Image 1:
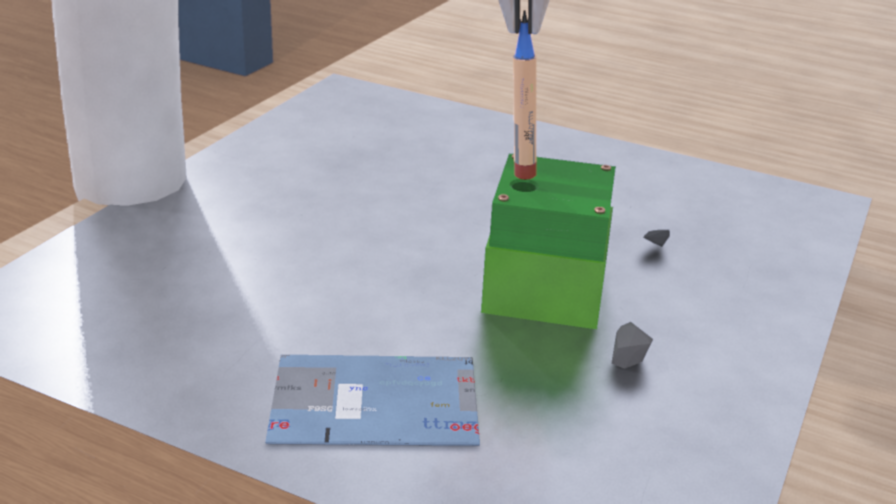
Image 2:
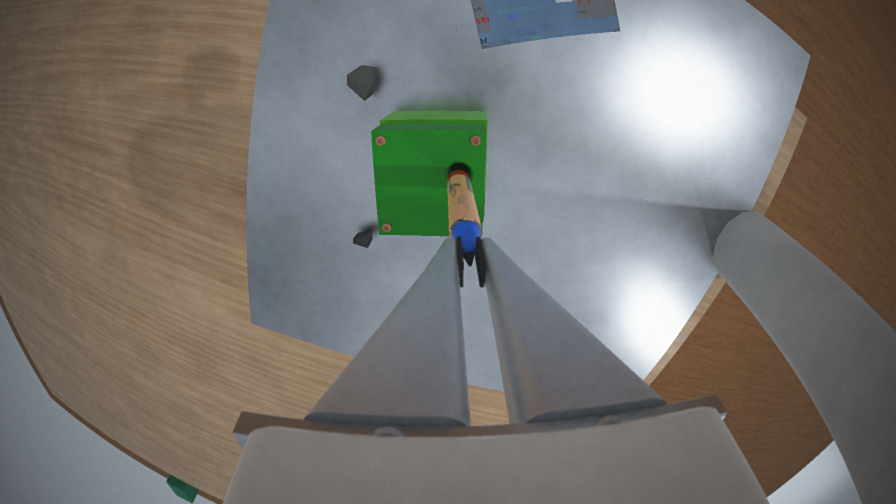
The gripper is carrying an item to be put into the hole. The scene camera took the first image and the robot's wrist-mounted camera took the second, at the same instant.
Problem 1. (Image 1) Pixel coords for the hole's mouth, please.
(524, 185)

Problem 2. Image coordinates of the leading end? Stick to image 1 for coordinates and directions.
(525, 175)

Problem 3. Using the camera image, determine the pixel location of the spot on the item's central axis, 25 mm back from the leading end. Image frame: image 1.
(525, 134)

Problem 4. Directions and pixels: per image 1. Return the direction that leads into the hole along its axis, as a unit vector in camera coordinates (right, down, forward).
[-0.05, 0.86, 0.50]

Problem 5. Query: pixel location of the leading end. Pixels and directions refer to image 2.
(458, 180)

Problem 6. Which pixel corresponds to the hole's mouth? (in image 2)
(458, 174)

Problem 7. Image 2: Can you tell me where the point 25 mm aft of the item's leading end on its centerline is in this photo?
(460, 194)

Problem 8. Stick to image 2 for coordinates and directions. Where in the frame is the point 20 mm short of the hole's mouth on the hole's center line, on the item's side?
(457, 186)

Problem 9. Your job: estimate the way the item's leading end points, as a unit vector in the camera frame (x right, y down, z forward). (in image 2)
[-0.02, -0.45, 0.89]

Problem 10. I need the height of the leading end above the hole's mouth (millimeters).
5.2

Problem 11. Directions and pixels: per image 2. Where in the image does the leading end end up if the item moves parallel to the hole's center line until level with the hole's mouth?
(458, 177)

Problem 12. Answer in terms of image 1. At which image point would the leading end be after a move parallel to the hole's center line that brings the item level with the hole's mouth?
(524, 183)

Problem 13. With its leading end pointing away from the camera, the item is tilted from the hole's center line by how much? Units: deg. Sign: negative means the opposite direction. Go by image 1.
1

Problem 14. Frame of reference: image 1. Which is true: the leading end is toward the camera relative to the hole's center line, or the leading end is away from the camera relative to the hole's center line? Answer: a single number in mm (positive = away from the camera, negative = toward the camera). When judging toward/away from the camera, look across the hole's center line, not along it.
1.8

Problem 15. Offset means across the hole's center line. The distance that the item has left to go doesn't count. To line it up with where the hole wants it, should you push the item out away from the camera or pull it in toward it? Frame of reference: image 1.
Pull in
